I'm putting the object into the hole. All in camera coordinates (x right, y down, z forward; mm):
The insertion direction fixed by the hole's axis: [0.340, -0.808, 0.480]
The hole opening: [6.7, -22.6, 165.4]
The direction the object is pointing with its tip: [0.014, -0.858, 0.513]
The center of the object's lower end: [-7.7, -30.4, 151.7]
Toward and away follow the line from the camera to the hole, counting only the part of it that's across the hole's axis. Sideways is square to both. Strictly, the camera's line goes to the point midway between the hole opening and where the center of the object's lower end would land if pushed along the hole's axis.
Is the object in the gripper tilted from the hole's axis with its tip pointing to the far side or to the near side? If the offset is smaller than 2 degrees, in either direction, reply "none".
Far side
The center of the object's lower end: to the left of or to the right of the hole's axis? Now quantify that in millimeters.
Left, 17 mm
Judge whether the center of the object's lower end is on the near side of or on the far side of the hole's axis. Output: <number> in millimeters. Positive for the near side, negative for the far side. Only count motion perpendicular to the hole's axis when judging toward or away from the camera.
+11
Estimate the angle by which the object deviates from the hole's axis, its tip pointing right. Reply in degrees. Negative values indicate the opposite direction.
-18
